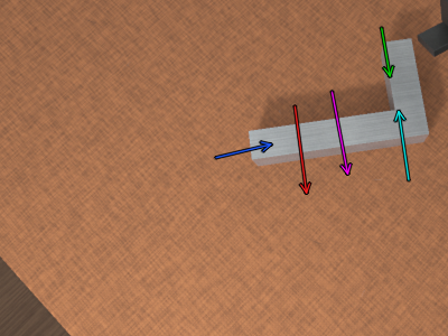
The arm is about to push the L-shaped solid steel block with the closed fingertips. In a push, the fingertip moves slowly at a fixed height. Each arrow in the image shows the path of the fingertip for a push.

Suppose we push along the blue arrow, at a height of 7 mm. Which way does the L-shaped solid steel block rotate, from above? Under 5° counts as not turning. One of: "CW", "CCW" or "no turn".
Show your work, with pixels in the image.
The push goes from [215, 157] to [270, 144].
In the image, it goes mostly right.
The center of mass is at [357, 119].
The push's line passes through the center of mass.
Pushing right, through the center of mass, slides it with almost no turn.
Answer: no turn
